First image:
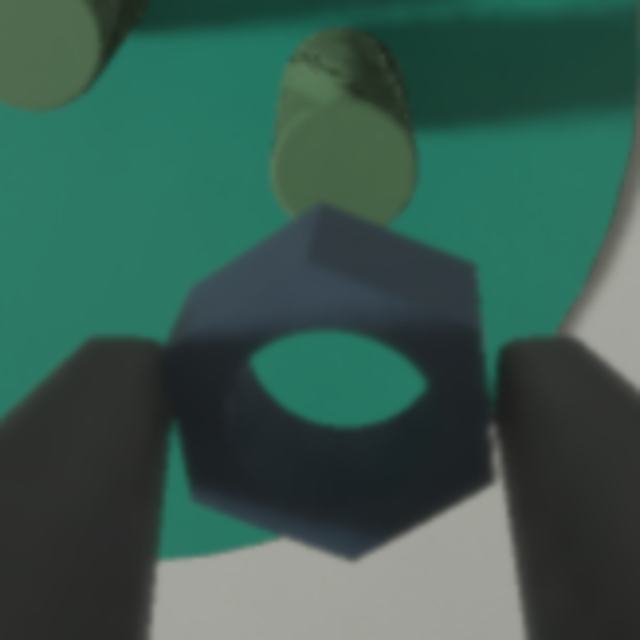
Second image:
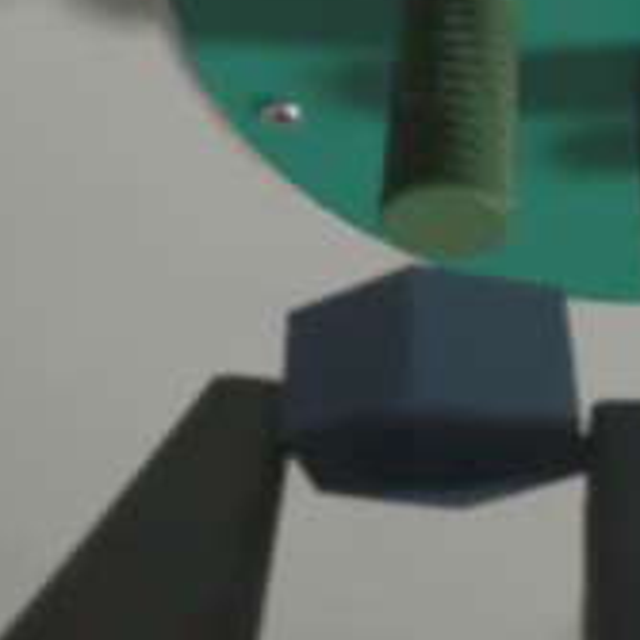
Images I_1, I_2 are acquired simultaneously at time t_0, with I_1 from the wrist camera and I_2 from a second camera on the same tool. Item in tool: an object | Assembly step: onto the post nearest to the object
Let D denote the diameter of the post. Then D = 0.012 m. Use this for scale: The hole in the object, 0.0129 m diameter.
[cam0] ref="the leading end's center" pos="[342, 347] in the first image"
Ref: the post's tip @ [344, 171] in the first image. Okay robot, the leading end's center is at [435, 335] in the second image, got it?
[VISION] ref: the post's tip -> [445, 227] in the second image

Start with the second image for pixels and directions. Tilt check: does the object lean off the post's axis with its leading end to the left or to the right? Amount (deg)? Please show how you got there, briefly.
Leading end at [435, 335]
10 mm back along its center line: [439, 458]
If it were straight, that would be at [427, 458]
The difference has a component of 12.3 px to the right
At about 15.04 px/mm, that's 12.3 / 15.04 = 0.8 mm
Its tail end leans asin(0.8 / 10) = 5° that way, so its leading end points to the left
Answer: 5° left
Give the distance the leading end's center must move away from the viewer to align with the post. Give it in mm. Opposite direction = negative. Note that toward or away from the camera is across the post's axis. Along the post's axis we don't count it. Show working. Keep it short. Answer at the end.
The second image: leading end at [435, 335], post at [445, 227]
The first image: leading end at [342, 347], post at [344, 171]
Let g be the gap along the axis, d the offset away from the second image's camera, and s the offset to the right in the second image
s ≈ -0.1 mm
In the second image it looks 8.1 mm out along the axis: 0.84 g + 0.54 d = 8.1
In the first image it looks 12.2 mm out along the axis: 0.33 g - 0.94 d - 0.08 s = 12.2
Solving: g = 14.7 mm, d = -7.8 mm
Answer: 7.8
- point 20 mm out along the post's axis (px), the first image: [348, 277]
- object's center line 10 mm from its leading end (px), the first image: [330, 421]
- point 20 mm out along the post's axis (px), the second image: [430, 439]
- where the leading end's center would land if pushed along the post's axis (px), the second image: [447, 176]
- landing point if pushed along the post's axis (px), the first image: [341, 262]
